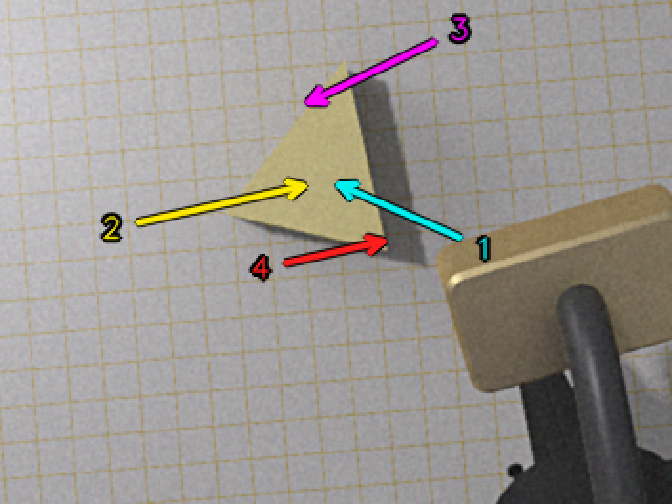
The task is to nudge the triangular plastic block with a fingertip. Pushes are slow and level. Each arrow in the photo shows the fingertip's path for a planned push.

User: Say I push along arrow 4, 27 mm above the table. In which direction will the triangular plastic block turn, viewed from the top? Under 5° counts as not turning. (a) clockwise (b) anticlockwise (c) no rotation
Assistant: b
